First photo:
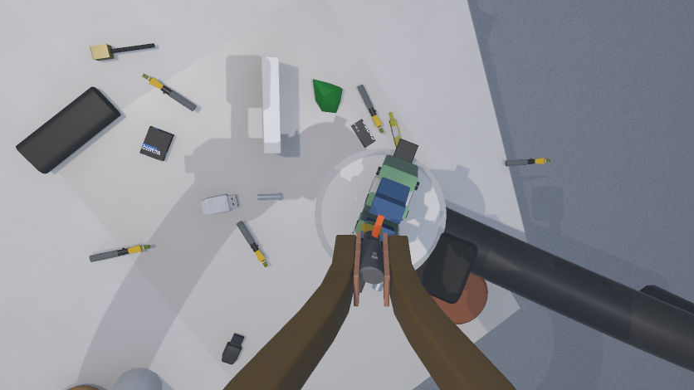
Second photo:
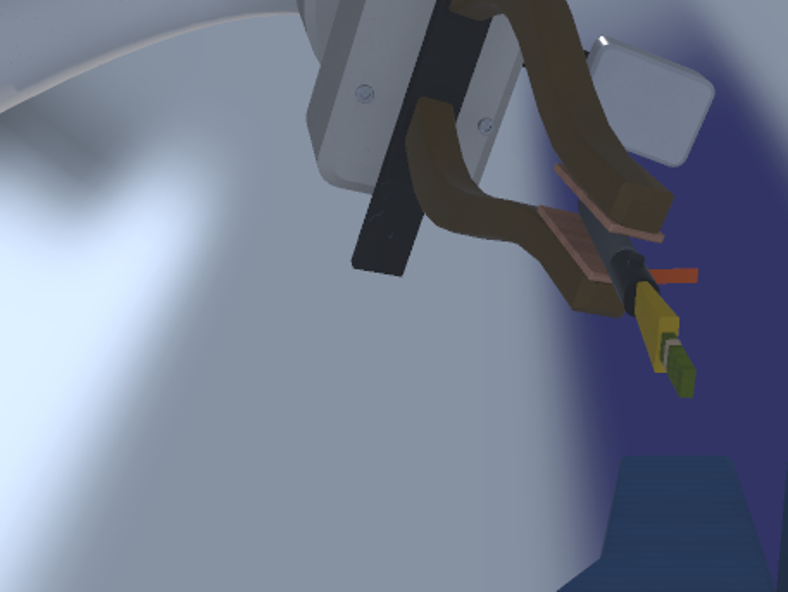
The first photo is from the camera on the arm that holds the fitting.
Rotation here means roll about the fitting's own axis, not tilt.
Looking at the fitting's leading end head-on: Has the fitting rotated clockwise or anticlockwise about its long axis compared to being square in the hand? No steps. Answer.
Anticlockwise
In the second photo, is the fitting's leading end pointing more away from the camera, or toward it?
Toward
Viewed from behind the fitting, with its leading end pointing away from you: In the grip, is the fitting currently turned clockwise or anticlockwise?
Clockwise
